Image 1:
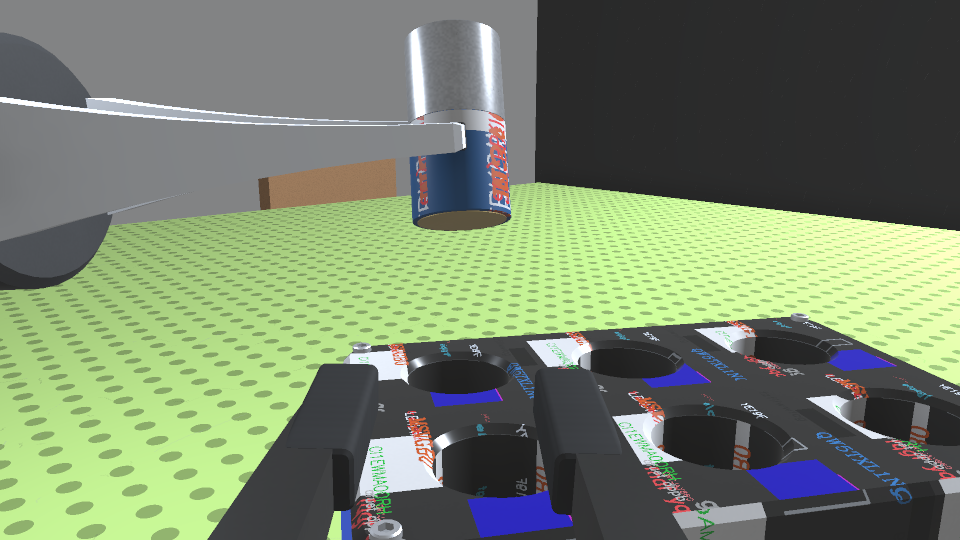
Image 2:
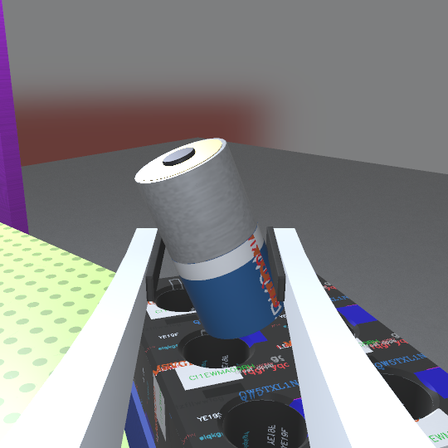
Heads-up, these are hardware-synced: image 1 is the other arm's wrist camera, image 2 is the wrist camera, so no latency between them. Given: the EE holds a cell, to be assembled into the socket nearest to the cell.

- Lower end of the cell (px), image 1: [462, 221]
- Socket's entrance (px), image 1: [458, 371]
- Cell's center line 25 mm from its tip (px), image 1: [457, 130]
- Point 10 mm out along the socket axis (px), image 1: [458, 335]
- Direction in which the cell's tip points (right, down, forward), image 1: [0.06, 0.99, -0.14]
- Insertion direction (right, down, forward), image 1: [0.00, 0.97, 0.23]
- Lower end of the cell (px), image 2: [244, 310]
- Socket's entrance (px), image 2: [265, 421]
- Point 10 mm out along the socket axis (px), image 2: [266, 394]
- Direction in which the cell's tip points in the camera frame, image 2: [0.36, 0.85, 0.38]
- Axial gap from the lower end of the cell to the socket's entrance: 38.9 mm
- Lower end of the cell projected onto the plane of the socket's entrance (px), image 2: [242, 420]
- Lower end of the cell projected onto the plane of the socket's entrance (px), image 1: [463, 361]
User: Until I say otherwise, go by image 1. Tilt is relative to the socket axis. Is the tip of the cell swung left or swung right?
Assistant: It's swung right.
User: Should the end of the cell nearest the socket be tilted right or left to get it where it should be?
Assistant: left
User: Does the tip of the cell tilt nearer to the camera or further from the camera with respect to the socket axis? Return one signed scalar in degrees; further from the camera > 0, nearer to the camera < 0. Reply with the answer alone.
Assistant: -21
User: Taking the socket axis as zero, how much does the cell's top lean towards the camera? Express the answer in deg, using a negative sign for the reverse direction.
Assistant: -21
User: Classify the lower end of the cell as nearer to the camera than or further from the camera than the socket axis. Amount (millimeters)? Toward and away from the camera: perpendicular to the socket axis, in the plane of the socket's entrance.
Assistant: 7.1 mm further
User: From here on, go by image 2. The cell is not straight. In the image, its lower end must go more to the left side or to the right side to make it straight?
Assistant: left
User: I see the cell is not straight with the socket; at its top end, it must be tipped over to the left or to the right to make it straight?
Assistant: It must be tipped to the right.
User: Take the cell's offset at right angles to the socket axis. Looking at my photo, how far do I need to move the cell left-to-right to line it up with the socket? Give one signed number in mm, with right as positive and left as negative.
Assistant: +7.2 mm
